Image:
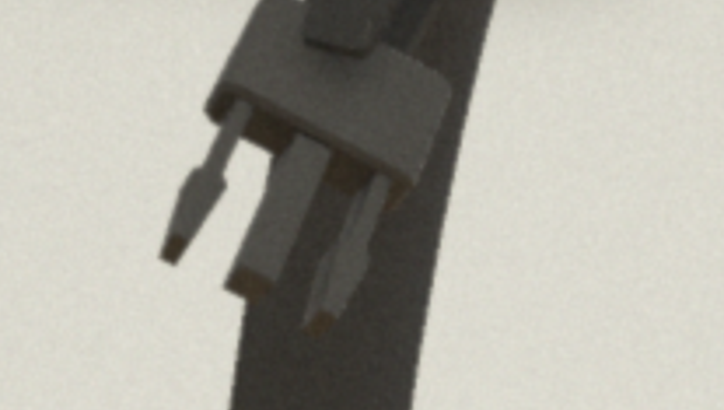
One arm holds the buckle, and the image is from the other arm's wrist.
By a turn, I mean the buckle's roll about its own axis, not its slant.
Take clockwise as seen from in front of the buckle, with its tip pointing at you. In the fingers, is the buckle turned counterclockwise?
No
